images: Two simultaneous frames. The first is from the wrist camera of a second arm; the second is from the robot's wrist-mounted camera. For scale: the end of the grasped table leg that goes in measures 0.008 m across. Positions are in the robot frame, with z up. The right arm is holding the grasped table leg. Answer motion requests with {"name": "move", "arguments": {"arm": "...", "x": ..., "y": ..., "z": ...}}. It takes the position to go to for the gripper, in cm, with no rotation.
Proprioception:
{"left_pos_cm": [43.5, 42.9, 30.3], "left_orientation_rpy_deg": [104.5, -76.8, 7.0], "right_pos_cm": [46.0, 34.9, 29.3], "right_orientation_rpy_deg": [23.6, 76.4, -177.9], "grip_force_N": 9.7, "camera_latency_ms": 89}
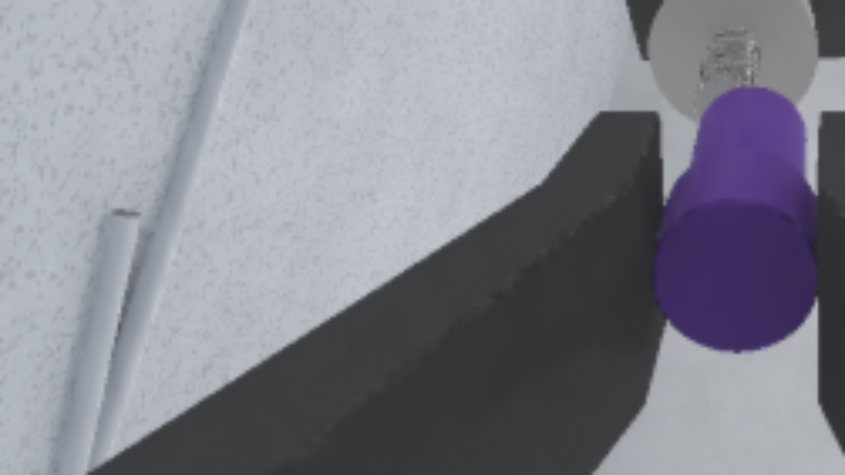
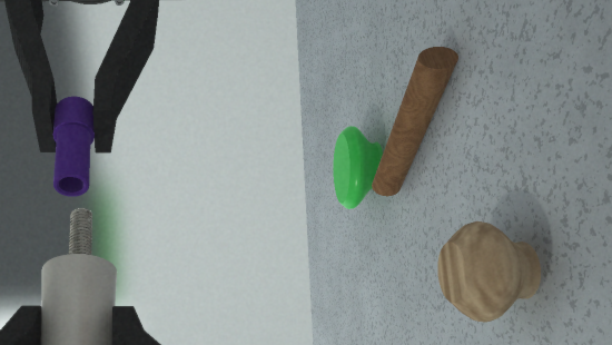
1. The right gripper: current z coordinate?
29.3
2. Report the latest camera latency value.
89 ms
